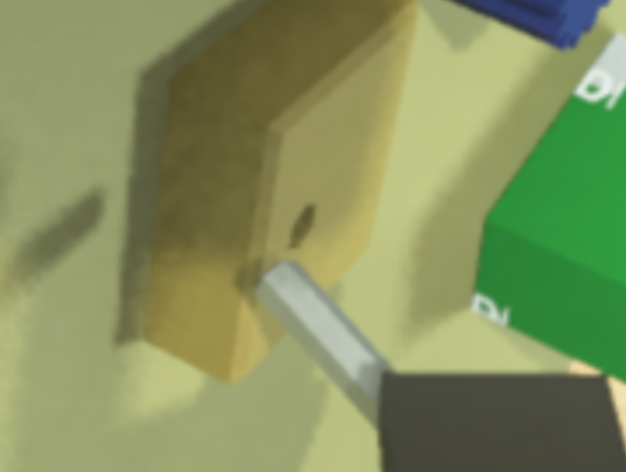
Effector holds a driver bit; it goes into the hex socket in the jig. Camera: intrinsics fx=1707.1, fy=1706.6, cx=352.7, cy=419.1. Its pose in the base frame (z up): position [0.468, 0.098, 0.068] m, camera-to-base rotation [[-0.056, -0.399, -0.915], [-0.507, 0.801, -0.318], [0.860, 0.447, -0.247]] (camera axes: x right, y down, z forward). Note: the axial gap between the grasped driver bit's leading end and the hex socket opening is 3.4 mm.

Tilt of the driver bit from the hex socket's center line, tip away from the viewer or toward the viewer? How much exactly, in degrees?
0°
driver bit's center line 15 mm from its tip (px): [373, 386]
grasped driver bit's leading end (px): [273, 274]

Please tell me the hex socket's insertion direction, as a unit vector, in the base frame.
[0.00, 0.00, -1.00]
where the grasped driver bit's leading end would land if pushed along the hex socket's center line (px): [243, 259]
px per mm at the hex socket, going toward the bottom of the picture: 9.7
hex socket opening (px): [302, 226]

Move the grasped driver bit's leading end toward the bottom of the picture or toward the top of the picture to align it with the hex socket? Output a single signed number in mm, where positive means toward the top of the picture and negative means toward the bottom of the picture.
+6

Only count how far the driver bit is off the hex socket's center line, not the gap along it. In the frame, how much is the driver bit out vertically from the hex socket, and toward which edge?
6 mm, toward the bottom edge

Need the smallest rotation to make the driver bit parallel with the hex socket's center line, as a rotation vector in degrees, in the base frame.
[19, 8, 0]

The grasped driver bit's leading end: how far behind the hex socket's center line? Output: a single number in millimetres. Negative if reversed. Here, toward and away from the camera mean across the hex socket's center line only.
-12

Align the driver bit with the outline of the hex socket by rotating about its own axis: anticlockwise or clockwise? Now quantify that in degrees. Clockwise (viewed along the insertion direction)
Can't tell exactly from this view: somewhere between 26° clockwise and 4° anticlockwise. I'd look again from closer, or from another side.

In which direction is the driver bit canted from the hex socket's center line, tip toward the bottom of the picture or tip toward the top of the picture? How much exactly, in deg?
up, 21°

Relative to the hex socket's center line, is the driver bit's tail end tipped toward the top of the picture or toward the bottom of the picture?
down

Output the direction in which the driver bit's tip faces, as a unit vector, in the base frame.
[0.14, -0.32, -0.94]
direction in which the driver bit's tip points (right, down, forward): [-0.65, -0.73, 0.21]

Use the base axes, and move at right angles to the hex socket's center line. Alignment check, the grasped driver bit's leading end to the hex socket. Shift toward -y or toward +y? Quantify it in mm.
-y, 10 mm
